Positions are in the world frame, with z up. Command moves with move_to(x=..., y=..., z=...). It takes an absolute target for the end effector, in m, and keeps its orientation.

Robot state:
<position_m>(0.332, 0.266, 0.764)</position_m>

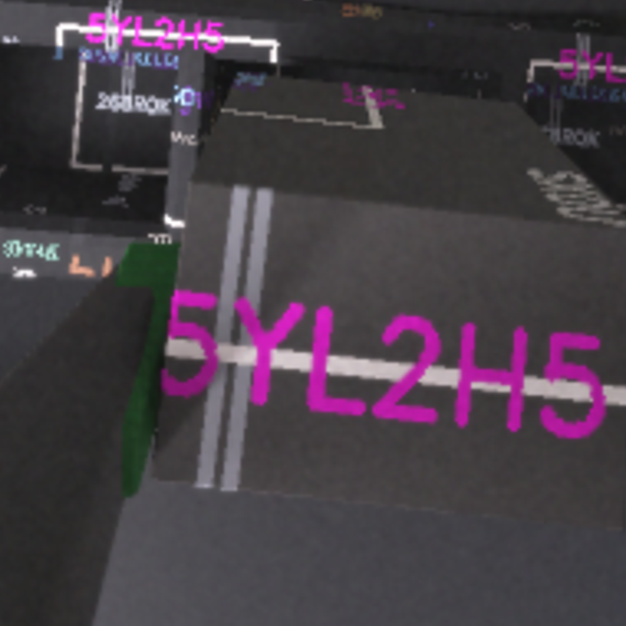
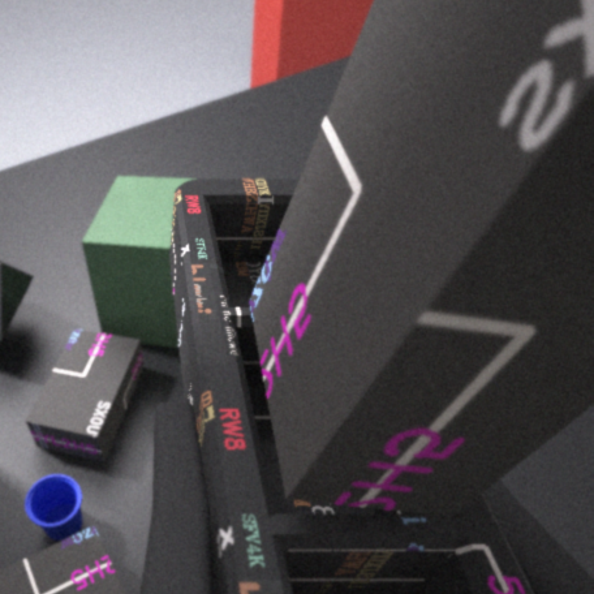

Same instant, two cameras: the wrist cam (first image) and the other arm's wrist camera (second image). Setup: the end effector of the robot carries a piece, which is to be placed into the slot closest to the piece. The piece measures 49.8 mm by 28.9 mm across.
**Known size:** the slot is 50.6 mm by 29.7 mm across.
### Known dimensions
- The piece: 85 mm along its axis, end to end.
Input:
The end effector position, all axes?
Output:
(0.332, 0.266, 0.764)
